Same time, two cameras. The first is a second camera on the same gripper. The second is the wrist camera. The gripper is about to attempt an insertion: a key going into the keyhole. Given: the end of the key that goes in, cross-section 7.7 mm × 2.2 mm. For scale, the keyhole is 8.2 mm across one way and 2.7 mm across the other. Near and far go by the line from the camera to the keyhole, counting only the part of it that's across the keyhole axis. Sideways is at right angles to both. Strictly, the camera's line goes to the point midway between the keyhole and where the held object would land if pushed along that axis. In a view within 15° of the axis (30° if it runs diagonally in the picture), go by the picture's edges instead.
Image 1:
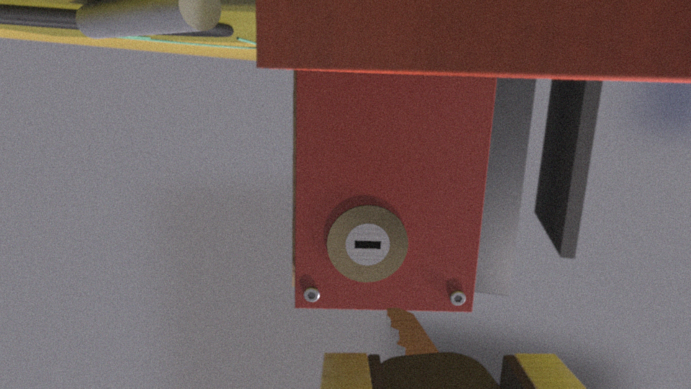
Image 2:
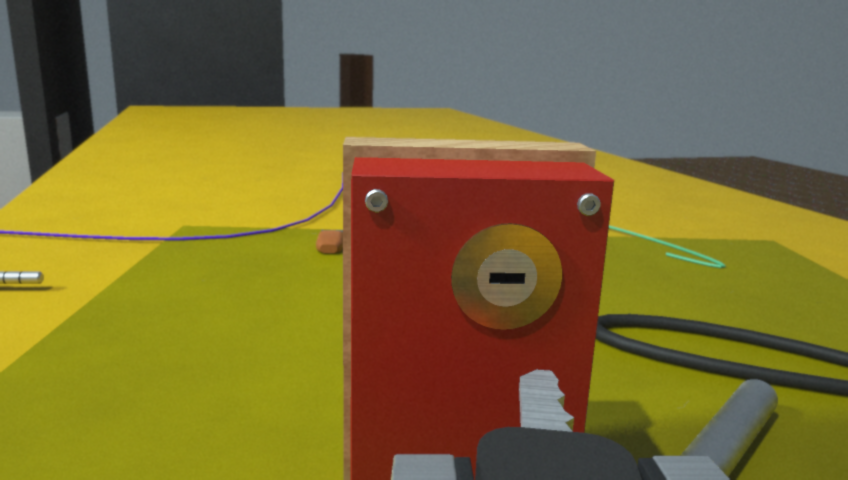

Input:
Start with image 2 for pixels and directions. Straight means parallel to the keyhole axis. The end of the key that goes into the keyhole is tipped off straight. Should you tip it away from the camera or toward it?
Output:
toward
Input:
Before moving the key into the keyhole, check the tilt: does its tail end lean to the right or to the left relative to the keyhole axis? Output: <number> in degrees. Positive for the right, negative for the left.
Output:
-9
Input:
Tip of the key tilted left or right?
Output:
Right
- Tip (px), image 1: (391, 312)
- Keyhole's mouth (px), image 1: (367, 244)
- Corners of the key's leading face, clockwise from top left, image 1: (386, 308), (396, 307), (396, 316), (386, 317)
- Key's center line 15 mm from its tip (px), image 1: (414, 350)
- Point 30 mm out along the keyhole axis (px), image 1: (374, 286)
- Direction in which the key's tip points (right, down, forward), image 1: [-0.20, -0.26, 0.95]
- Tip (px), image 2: (543, 376)
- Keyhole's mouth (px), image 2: (507, 278)
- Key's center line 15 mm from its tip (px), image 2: (549, 426)
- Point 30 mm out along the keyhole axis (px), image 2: (538, 334)
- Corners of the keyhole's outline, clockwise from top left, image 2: (489, 272), (525, 272), (524, 283), (488, 283)
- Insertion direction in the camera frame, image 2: [-0.07, -0.28, 0.96]
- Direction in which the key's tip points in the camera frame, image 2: [0.12, -0.26, 0.96]
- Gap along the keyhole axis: 44.6 mm
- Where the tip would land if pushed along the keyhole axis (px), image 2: (495, 280)
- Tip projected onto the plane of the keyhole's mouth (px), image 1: (376, 243)
